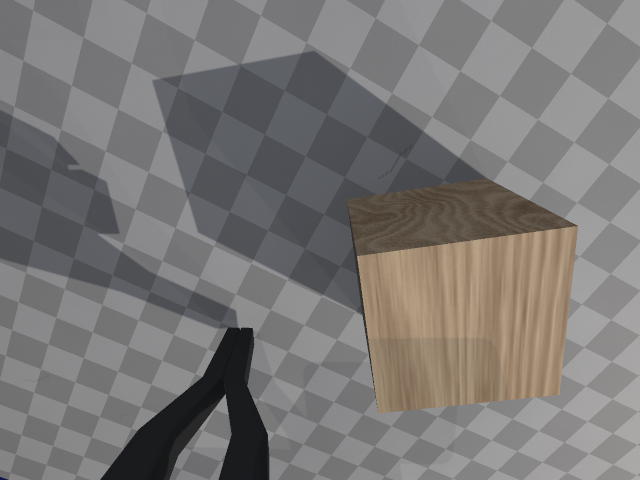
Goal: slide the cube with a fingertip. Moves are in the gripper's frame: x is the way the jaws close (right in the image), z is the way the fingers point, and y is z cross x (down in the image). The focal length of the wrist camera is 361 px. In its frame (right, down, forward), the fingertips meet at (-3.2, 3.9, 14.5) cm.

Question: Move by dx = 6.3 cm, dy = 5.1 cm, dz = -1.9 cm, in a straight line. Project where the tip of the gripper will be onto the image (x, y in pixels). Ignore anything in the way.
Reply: (394, 470)

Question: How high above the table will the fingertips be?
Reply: 2.3 cm

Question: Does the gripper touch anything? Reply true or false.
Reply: false

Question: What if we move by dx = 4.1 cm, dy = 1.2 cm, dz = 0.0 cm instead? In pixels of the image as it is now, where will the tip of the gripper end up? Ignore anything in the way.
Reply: (342, 361)

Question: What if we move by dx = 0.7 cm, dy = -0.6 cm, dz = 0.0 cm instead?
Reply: (258, 324)
